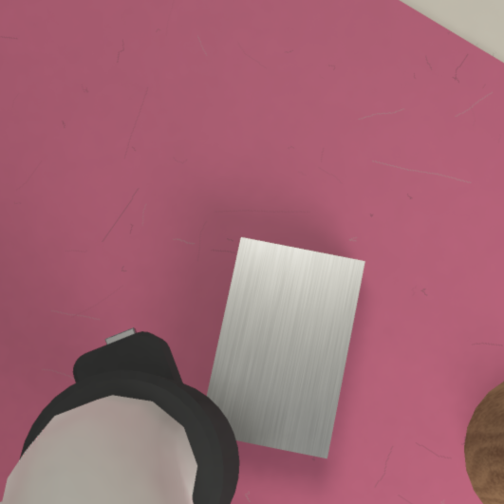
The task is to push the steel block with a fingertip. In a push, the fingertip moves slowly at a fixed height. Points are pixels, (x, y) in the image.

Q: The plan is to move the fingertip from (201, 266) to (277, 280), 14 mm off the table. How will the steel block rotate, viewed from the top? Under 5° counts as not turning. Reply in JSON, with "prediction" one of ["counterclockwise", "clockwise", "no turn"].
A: {"prediction": "clockwise"}
